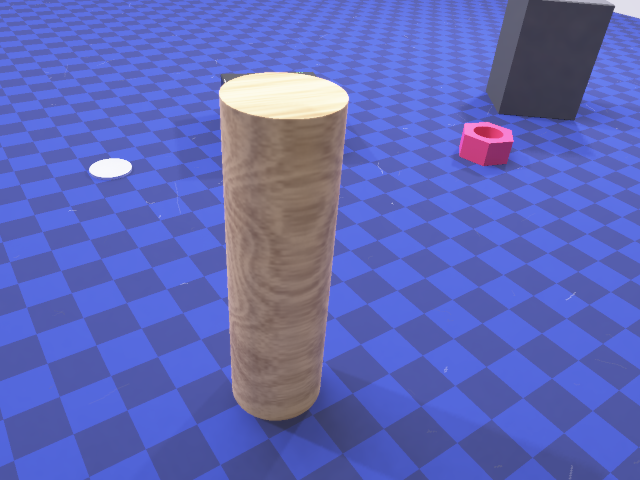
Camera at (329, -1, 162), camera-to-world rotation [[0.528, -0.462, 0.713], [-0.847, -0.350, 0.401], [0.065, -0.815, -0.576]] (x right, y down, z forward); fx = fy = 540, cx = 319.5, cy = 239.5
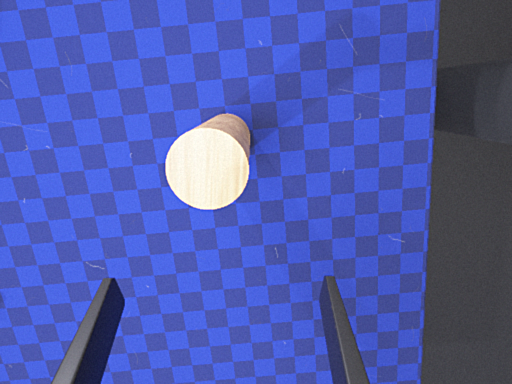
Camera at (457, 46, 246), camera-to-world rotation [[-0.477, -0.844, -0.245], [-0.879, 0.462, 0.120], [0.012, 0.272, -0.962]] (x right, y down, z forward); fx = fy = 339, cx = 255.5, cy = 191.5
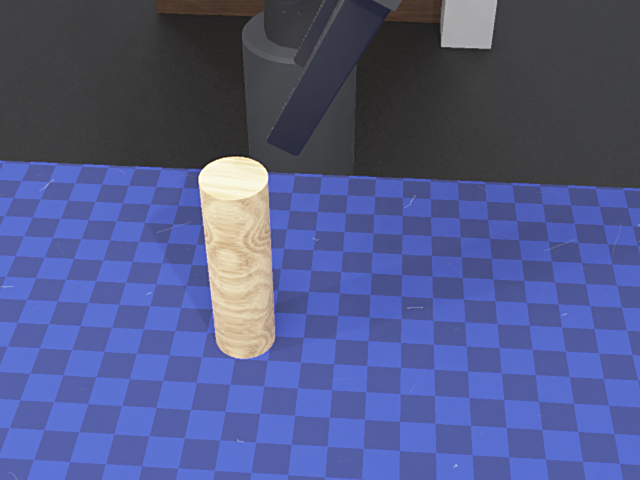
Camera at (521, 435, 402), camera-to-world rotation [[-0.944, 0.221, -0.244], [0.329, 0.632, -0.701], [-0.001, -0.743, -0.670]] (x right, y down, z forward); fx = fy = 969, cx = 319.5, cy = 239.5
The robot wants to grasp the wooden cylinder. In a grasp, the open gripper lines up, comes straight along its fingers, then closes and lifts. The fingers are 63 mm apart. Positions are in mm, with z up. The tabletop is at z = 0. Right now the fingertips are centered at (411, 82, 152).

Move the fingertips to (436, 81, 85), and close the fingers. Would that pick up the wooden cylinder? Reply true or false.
true

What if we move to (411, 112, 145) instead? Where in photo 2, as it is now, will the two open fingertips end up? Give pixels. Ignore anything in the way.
(55, 315) and (239, 313)

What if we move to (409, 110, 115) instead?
(101, 272) and (249, 271)
